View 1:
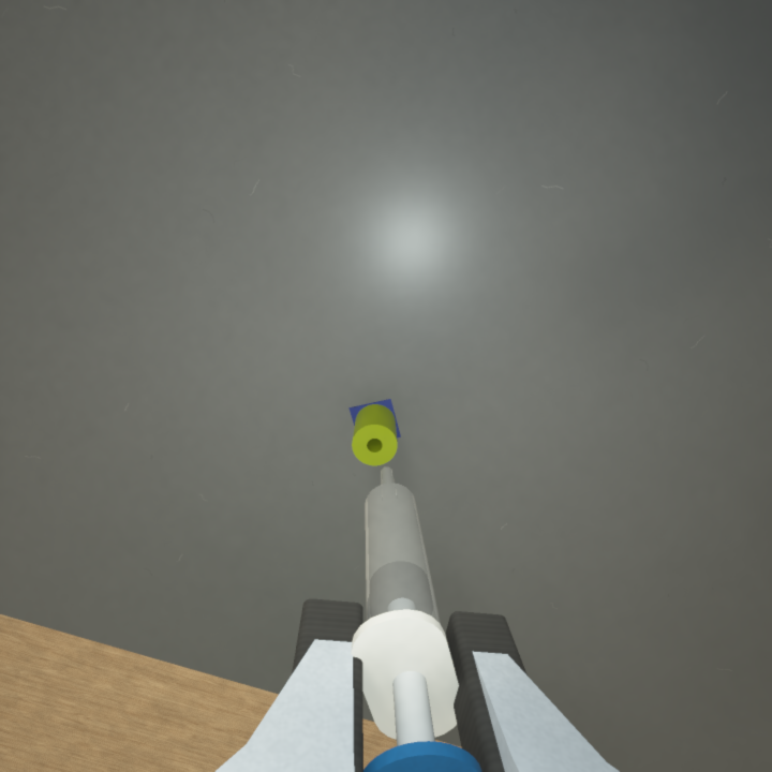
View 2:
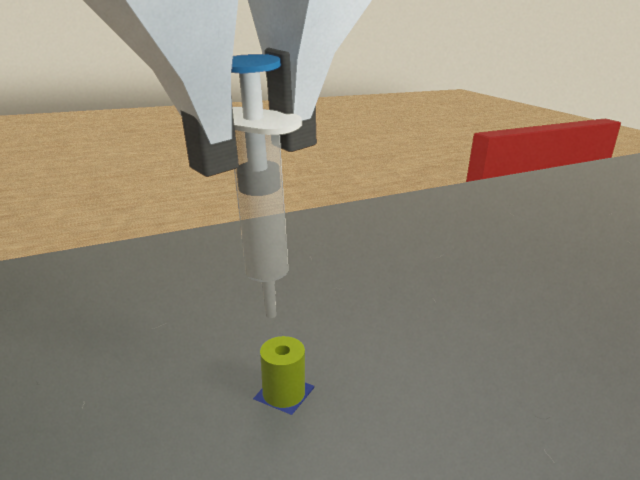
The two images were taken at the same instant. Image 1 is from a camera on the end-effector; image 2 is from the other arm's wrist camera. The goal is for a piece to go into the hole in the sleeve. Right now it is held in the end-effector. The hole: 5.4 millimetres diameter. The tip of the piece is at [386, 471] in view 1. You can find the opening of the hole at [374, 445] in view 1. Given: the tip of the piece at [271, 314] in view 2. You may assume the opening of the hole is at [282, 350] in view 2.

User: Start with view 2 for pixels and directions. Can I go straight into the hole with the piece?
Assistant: No. Swing the piece's rear end 2 deg to the right, pivoting on its tip. Shift the piece 3.4 mm to the right and 2.2 mm further from the camera. Then push it straight in.
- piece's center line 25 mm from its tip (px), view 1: [392, 521]
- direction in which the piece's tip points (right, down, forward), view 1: [-0.05, -0.31, 0.95]
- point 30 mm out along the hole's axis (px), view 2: [280, 278]
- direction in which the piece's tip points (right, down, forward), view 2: [0.02, 0.86, 0.50]
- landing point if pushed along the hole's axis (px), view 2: [272, 354]
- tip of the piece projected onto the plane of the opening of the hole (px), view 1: [386, 447]
